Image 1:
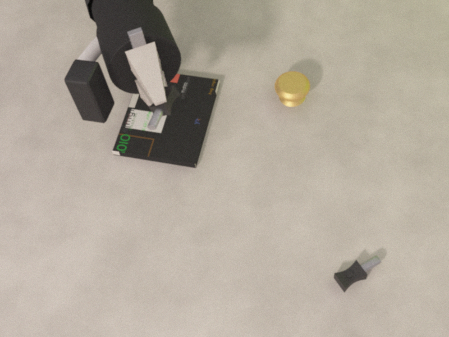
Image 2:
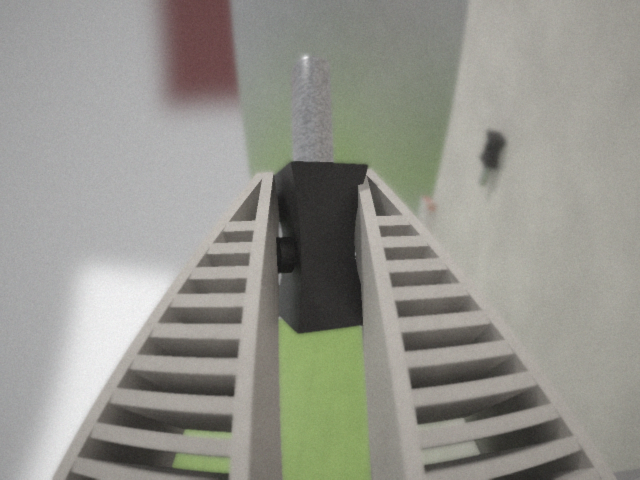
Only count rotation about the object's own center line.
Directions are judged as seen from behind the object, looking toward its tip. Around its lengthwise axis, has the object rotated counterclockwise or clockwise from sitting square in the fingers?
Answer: Clockwise

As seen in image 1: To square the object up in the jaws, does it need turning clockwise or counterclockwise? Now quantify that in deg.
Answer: 18° clockwise

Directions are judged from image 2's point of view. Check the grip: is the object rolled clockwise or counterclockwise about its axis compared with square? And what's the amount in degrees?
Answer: 18° clockwise
